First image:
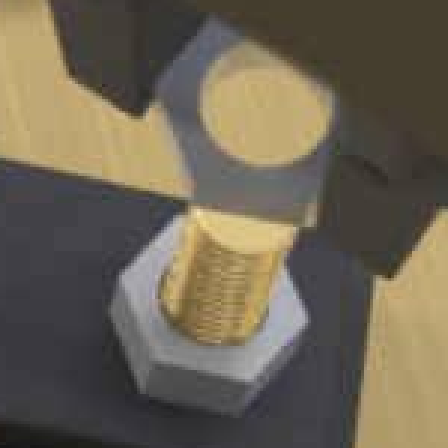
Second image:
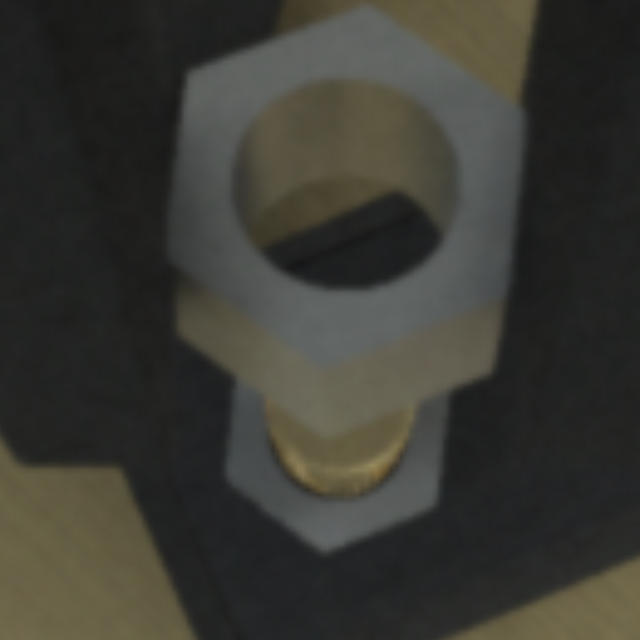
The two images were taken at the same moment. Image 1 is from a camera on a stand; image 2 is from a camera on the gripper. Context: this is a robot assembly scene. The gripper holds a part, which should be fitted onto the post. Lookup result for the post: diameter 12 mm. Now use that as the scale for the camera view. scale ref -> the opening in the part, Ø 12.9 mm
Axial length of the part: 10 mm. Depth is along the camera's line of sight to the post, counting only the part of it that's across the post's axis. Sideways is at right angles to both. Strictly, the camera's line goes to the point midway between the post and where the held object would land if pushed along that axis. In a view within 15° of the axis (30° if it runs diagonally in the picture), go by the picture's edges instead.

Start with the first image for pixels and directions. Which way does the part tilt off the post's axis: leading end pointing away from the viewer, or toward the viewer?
Away
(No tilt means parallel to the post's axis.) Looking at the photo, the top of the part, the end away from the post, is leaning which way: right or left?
left
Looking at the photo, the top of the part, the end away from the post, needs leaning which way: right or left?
right
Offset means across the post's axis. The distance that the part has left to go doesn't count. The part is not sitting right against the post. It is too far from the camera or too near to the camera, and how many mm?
Too near to the camera, by 4.6 mm.
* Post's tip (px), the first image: (247, 205)
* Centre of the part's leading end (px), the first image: (262, 128)
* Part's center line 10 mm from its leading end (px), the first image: (265, 103)
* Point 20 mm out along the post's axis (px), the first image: (279, 118)
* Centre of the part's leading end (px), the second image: (346, 271)
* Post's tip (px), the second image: (340, 397)
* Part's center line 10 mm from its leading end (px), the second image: (346, 185)
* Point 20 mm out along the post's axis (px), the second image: (343, 360)
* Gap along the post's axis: 0.0246 m
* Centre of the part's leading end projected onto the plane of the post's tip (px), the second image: (342, 333)
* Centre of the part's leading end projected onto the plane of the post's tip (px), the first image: (224, 235)
